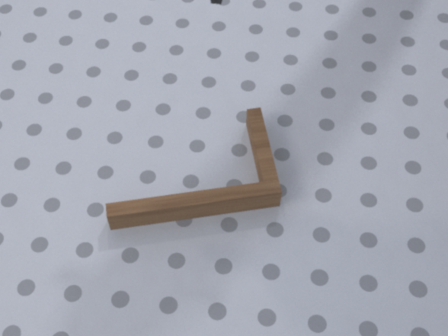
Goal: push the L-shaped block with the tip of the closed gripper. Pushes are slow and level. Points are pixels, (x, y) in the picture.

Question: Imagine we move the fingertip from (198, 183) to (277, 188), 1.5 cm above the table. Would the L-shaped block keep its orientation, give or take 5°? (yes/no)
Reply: yes

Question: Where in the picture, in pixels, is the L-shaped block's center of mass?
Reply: (218, 185)
